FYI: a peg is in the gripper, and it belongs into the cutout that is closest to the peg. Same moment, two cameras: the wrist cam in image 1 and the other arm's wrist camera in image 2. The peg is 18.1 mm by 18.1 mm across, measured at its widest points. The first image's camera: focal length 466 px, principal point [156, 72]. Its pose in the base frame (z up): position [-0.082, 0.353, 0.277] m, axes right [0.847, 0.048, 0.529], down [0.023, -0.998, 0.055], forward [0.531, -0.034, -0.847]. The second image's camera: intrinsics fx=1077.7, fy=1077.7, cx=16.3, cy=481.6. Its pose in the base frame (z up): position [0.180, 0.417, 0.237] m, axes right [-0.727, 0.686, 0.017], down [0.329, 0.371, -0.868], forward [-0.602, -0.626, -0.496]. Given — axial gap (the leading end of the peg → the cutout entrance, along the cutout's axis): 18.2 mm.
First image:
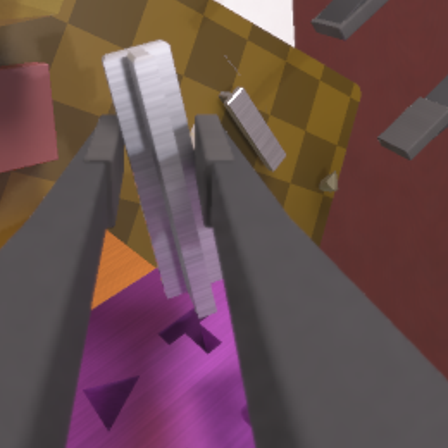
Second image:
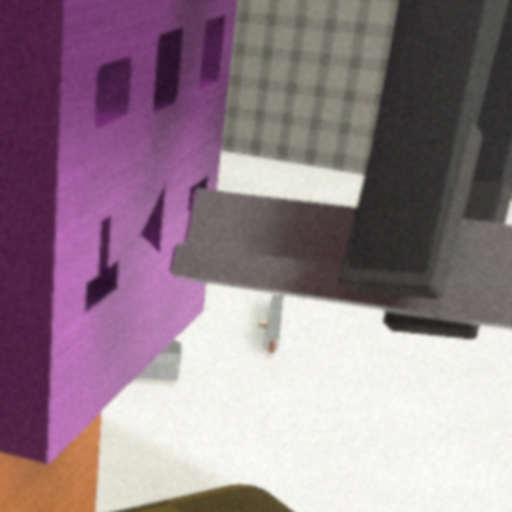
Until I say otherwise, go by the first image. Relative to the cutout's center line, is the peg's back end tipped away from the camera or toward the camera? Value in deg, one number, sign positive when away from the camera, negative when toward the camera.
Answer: -1.0

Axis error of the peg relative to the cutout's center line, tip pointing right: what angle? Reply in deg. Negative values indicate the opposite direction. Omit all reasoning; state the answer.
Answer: -0.4

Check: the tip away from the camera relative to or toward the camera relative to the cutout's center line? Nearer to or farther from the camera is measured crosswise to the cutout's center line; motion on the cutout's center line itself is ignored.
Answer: toward

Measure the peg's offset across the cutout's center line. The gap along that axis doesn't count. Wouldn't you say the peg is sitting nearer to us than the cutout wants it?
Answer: Yes

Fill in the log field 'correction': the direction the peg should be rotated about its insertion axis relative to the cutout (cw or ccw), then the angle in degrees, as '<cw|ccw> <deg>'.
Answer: ccw 21.3
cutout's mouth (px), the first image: [196, 332]
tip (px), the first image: [199, 296]
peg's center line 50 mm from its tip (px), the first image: [160, 142]
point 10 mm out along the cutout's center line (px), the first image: [189, 305]
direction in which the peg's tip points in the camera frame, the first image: [0.23, 0.95, 0.23]
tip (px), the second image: [187, 234]
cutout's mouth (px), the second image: [103, 260]
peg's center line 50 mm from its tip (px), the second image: [440, 268]
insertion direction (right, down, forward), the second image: [-0.89, -0.24, 0.39]
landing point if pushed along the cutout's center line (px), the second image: [106, 221]
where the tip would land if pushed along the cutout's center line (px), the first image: [212, 347]

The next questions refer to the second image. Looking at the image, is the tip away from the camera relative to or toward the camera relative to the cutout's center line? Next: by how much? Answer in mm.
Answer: toward, 2.3 mm
